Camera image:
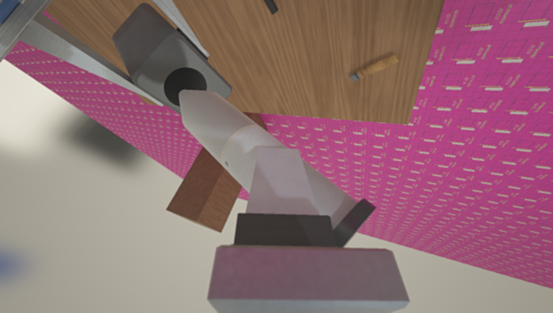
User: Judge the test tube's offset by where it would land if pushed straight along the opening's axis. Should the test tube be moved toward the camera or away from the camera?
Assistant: away from the camera

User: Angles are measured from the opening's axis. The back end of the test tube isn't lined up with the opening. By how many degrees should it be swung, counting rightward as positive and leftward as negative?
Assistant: -8°

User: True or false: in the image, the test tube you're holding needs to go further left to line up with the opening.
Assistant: False

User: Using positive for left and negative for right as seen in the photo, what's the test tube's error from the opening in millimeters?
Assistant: +4.0 mm

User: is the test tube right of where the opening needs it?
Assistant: no

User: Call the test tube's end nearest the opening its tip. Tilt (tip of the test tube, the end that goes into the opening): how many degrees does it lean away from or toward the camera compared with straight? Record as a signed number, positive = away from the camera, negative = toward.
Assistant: -3°

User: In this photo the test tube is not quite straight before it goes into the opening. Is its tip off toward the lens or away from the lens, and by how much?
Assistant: Toward the lens, 3°
